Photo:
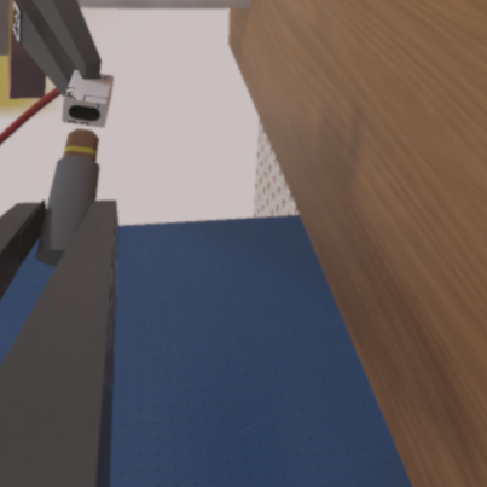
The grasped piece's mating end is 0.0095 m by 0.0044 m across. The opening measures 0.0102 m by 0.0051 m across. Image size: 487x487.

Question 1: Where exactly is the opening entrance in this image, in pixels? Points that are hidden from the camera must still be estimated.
(84, 113)

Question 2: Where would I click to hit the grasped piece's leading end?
(84, 133)

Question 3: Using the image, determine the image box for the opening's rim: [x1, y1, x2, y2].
[68, 105, 100, 121]

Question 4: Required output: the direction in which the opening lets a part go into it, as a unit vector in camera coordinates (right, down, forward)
[-0.05, -0.51, 0.86]

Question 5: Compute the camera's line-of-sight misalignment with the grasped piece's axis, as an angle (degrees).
31

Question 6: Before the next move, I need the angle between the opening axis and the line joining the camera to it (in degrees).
29

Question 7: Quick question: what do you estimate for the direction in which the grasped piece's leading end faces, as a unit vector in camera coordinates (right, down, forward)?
[-0.09, -0.52, 0.85]

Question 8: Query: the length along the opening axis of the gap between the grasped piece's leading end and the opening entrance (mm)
13

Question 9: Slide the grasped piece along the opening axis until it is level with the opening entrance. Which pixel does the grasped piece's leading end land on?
(89, 114)

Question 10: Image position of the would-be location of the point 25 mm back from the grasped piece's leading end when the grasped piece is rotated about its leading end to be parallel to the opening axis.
(71, 177)

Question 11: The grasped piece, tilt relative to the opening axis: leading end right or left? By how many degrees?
3 deg left

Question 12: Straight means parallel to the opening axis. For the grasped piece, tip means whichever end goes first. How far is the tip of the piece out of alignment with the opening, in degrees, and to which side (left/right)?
3 degrees, left

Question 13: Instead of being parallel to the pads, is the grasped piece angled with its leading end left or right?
left

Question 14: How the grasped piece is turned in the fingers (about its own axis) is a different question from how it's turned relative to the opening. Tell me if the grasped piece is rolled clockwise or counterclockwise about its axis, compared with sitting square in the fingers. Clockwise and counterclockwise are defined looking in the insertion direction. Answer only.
clockwise

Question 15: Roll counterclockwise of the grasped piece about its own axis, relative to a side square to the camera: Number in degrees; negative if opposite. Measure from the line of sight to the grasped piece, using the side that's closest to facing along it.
3

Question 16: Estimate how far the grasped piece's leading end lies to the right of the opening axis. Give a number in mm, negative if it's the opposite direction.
2

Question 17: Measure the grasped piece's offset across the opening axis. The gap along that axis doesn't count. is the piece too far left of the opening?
no

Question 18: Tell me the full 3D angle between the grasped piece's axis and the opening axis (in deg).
3
